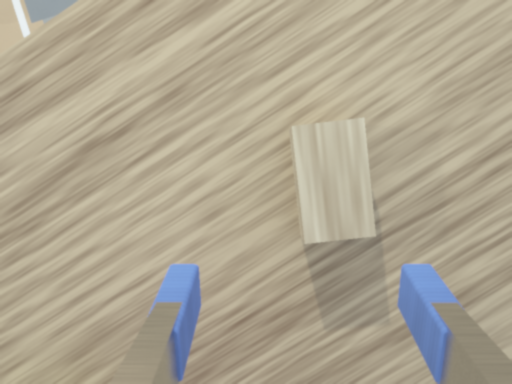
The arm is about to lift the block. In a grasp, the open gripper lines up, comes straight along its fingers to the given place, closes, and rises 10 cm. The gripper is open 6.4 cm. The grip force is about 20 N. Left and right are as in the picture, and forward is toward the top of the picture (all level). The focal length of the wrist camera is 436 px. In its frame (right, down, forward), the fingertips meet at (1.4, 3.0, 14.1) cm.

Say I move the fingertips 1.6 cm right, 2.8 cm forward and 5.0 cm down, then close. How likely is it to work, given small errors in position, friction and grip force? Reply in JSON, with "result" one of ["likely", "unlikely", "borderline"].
{"result": "borderline"}

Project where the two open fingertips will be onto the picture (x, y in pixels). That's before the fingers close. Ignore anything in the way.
(255, 191) and (403, 190)

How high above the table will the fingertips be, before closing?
2.4 cm
